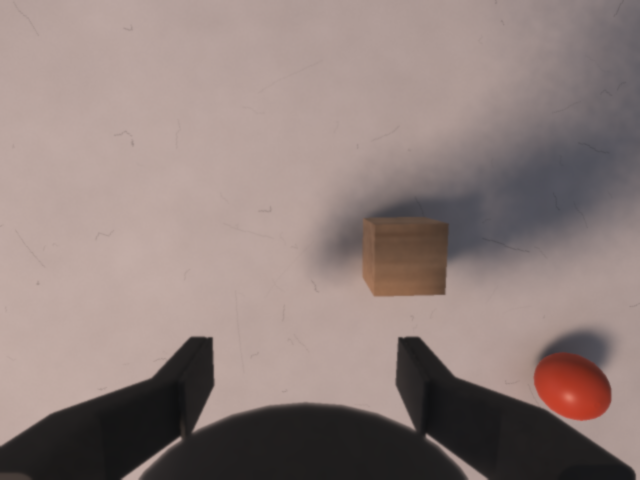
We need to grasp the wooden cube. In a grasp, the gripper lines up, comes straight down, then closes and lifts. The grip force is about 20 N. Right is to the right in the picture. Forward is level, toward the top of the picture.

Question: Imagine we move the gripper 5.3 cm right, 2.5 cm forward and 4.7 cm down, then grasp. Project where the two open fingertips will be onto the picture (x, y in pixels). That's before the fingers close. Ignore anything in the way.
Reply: (350, 259) and (480, 261)

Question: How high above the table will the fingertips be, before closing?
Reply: 1.2 cm

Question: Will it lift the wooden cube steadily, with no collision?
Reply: Yes

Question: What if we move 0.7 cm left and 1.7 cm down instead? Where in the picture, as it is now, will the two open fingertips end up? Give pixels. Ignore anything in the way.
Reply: (206, 339) and (367, 339)

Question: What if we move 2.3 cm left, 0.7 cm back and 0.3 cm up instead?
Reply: (146, 386) and (333, 385)

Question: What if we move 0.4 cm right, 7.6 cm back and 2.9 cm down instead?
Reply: (248, 479) and (383, 477)

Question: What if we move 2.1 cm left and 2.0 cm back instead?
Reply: (157, 414) and (337, 412)

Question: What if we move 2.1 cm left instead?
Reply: (153, 362) and (338, 361)

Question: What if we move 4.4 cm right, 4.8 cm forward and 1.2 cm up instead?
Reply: (344, 225) and (556, 228)

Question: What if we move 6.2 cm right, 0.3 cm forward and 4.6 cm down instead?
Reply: (368, 304) and (497, 304)
